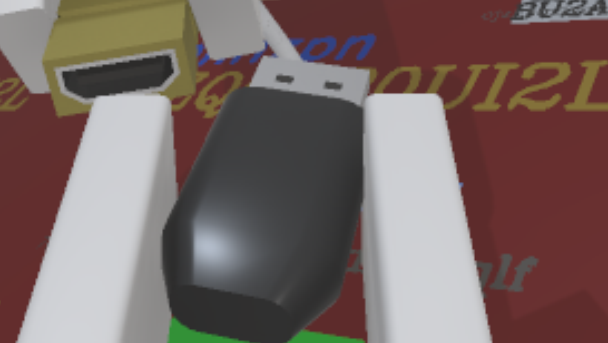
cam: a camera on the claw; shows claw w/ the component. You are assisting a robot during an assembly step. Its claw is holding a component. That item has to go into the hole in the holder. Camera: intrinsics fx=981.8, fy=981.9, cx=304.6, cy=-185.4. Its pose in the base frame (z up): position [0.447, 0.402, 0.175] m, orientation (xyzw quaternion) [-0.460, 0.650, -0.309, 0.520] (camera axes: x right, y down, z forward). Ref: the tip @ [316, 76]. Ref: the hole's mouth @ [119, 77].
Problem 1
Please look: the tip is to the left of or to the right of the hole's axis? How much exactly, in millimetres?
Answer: 25.4 mm right
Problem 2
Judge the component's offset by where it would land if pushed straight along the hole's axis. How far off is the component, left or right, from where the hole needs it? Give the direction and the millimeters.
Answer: 25.4 mm right
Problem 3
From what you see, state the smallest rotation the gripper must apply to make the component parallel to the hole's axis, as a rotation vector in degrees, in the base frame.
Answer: [-1, -5, 17]
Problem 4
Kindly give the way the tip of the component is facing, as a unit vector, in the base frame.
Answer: [0.96, -0.29, 0.00]
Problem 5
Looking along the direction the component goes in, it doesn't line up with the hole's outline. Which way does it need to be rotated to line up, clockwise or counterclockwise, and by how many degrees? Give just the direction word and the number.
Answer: counterclockwise 8
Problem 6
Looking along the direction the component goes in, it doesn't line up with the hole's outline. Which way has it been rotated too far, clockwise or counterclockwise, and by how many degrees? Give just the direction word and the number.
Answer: clockwise 8
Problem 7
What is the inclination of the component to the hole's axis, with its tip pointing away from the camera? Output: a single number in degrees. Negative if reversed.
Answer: -3
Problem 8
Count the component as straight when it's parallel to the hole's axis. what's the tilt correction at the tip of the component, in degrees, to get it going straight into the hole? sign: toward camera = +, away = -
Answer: -3°
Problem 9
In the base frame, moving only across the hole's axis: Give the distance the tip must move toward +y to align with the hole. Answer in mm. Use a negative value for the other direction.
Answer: 23.7
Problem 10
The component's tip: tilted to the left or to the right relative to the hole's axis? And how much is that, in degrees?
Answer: 17° right
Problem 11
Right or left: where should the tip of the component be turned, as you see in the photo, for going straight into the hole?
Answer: left
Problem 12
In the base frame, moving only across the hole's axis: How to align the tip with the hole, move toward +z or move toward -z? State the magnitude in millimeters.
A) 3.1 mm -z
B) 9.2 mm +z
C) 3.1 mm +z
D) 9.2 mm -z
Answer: B
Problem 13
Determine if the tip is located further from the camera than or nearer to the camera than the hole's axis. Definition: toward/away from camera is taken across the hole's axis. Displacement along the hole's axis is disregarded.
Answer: nearer
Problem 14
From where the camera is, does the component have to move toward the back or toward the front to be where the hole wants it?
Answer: back
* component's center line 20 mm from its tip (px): [276, 187]
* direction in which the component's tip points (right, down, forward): [0.23, -0.38, 0.90]
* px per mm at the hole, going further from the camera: 6.5
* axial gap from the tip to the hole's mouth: 2.3 mm
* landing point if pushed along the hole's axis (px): [314, 65]
